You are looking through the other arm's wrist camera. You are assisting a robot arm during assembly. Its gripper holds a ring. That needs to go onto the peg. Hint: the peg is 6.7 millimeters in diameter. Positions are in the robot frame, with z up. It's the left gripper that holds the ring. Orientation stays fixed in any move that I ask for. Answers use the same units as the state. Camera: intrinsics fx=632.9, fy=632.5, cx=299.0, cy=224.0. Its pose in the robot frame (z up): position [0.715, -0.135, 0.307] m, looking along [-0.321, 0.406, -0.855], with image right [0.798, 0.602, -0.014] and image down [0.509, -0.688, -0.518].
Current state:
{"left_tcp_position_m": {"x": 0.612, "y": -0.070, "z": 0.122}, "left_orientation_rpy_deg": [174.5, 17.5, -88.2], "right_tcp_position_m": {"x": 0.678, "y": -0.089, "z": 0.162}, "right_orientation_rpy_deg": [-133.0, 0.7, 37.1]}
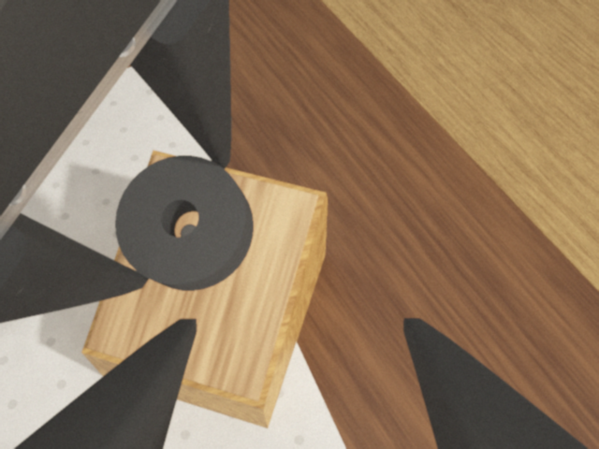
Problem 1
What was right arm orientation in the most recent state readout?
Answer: [-133.0, 0.7, 37.1]
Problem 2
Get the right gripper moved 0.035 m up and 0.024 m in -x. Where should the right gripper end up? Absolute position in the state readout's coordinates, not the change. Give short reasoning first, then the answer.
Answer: Now at {"x": 0.678, "y": -0.089, "z": 0.162}
Move by {"x": -0.024, "y": 0.000, "z": 0.035}
x: 0.678 - 0.024 = 0.654
y: -0.089 + 0.000 = -0.089
z: 0.162 + 0.035 = 0.197
Answer: {"x": 0.654, "y": -0.089, "z": 0.197}
